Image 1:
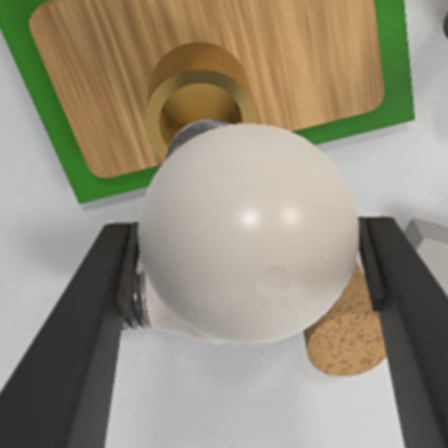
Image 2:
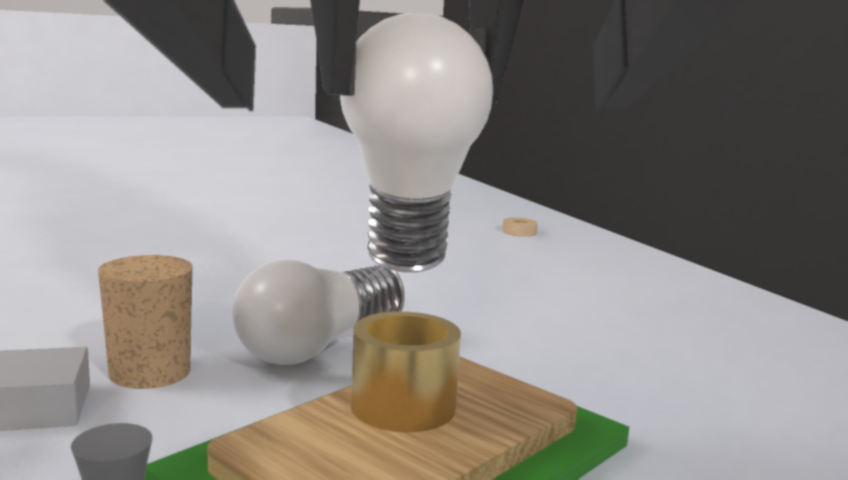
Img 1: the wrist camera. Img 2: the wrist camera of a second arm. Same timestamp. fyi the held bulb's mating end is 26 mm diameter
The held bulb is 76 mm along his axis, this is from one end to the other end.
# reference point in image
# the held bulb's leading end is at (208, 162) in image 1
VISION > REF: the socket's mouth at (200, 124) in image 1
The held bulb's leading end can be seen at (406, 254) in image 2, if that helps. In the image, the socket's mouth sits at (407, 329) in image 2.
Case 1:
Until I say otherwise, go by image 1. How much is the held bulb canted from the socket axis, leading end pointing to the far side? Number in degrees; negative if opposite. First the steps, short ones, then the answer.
Leading end at (208, 162)
50 mm back along its center line: (243, 226)
If it were straight, that would be at (216, 268)
The difference has a component of 36.9 px to the near side
At about 3.85 px/mm, that's 36.9 / 3.85 = 9.6 mm
Its tail end leans asin(9.6 / 50) = 11° that way, so its leading end points to the far side
Answer: 11
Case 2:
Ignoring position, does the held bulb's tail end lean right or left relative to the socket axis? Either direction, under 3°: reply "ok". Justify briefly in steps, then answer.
Leading end at (208, 162)
50 mm back along its center line: (243, 226)
If it were straight, that would be at (216, 268)
The difference has a component of 29.4 px right
At about 4.71 px/mm, that's 29.4 / 4.71 = 6.2 mm
Its tail end leans asin(6.2 / 50) = 7° that way, so its leading end points left
Answer: Right
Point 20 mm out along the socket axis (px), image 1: (202, 152)
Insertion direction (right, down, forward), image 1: [-0.05, -0.54, 0.84]
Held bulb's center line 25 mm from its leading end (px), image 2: (411, 183)
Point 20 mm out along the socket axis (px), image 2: (410, 272)
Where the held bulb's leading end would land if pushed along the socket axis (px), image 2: (403, 330)
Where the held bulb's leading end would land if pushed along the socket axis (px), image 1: (206, 123)
